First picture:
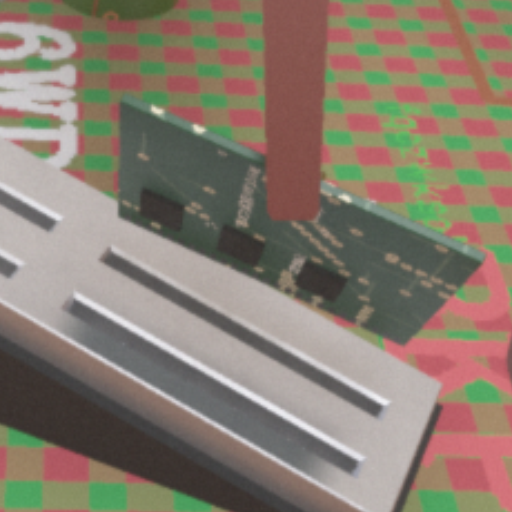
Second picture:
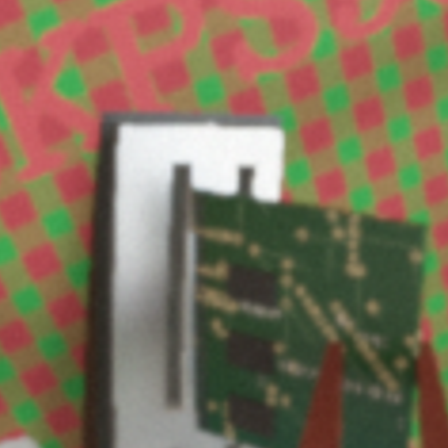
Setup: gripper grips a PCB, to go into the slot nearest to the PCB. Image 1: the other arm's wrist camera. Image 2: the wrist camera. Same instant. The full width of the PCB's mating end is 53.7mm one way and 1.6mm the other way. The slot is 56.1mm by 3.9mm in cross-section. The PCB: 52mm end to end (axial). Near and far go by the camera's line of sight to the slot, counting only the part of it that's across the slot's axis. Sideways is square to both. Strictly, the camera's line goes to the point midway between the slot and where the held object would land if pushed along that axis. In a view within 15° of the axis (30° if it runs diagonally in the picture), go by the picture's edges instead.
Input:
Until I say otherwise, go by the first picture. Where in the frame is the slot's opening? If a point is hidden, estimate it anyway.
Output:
(243, 331)
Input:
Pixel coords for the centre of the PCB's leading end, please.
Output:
(260, 277)
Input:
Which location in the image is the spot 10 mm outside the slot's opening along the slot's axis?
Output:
(263, 293)
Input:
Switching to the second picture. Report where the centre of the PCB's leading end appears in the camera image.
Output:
(193, 312)
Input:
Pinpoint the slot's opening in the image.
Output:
(177, 290)
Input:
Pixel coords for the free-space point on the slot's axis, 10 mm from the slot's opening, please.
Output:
(190, 301)
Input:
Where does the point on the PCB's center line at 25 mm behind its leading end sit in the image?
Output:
(292, 338)
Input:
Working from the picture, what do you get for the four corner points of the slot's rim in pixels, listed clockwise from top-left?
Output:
(173, 164), (190, 164), (183, 407), (167, 409)
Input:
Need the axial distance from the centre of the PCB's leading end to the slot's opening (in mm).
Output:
12.7 mm
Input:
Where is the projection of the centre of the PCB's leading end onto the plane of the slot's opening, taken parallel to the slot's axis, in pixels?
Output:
(176, 298)
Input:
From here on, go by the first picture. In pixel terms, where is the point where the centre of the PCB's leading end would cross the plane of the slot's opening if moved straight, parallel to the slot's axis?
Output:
(235, 325)
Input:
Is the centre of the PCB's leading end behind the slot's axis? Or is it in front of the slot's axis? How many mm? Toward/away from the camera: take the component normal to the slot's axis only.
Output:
behind, 0.2 mm
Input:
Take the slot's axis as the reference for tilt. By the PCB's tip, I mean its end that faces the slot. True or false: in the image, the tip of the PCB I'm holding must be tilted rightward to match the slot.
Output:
False
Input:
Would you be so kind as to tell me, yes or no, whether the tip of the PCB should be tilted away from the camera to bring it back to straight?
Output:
No
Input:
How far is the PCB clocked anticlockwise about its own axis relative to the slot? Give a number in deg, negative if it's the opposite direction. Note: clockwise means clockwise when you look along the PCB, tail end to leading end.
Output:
5
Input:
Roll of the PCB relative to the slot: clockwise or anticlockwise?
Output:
anticlockwise
